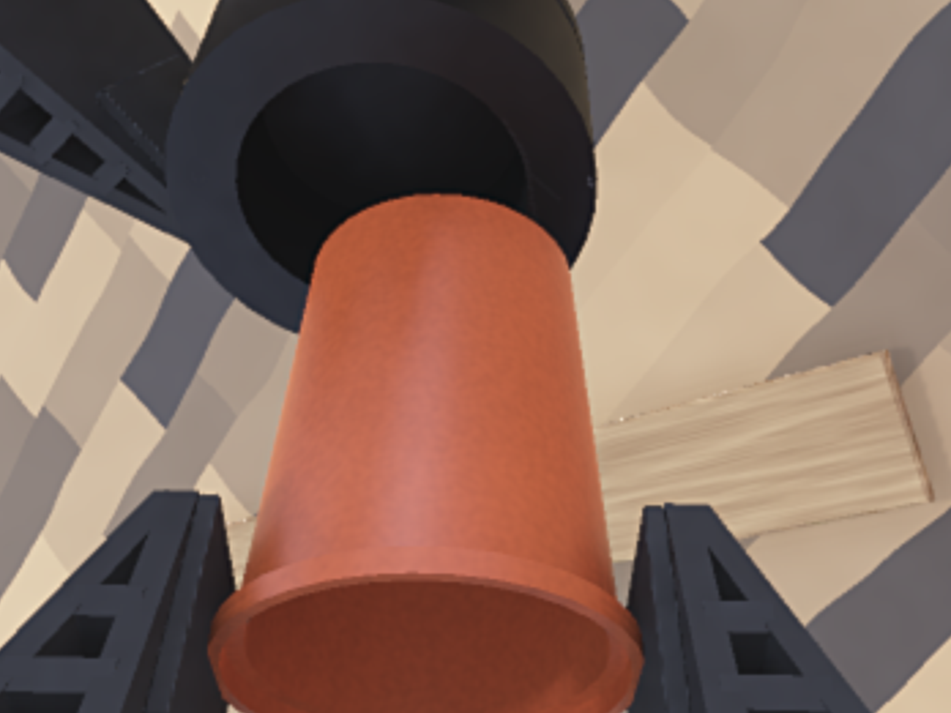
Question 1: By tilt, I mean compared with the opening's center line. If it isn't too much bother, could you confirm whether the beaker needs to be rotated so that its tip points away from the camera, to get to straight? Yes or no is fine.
Yes
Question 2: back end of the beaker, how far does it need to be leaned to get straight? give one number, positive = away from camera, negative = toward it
-9°
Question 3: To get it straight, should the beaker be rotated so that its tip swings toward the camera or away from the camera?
Away from the camera
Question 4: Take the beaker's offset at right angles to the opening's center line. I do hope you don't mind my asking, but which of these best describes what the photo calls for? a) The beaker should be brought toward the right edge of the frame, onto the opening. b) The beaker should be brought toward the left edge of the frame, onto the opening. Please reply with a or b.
b
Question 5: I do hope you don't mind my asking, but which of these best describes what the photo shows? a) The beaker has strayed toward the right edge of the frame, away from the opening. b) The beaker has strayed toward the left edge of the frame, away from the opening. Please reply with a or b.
a
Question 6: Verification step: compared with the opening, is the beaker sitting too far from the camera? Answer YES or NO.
YES
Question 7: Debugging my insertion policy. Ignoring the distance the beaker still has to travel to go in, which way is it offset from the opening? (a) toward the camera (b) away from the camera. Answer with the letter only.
b
